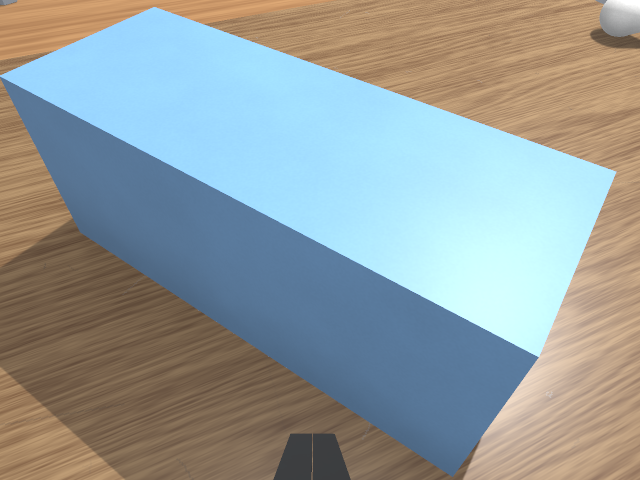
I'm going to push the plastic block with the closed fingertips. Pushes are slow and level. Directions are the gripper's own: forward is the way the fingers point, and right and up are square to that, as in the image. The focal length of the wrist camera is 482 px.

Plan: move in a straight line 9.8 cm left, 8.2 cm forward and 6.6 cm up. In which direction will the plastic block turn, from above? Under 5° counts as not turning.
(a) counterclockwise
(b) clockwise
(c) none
c
